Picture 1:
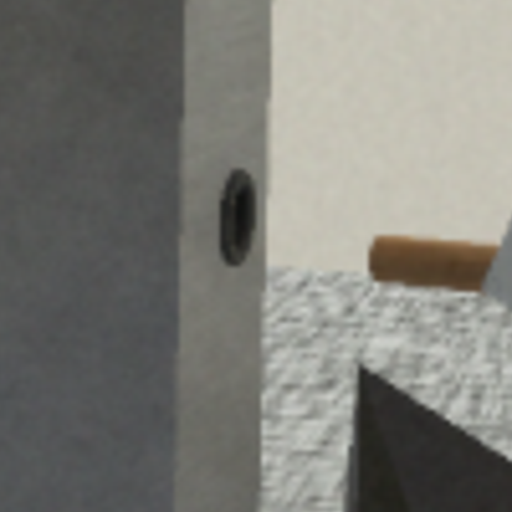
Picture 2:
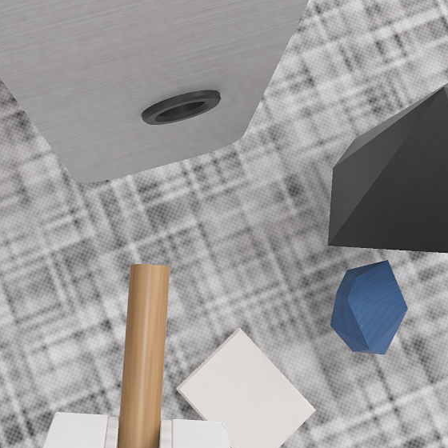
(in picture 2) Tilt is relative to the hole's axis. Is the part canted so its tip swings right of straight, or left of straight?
Right
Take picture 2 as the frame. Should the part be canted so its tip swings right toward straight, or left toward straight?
Left
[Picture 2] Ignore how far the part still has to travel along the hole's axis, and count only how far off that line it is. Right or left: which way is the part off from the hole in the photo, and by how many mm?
Left, 10.8 mm
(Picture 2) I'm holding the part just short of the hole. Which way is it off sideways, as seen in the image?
Left.
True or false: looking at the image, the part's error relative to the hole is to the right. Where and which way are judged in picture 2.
False
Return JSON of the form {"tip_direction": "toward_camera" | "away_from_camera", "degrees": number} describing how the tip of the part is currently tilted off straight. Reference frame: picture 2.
{"tip_direction": "away_from_camera", "degrees": 4}
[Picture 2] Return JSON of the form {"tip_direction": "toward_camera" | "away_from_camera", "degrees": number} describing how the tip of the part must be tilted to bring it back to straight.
{"tip_direction": "toward_camera", "degrees": 4}
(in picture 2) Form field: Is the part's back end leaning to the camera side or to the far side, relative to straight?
The back end leans 4° to the camera side.
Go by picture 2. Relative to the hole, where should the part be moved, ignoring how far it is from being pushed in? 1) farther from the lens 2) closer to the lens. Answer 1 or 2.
2
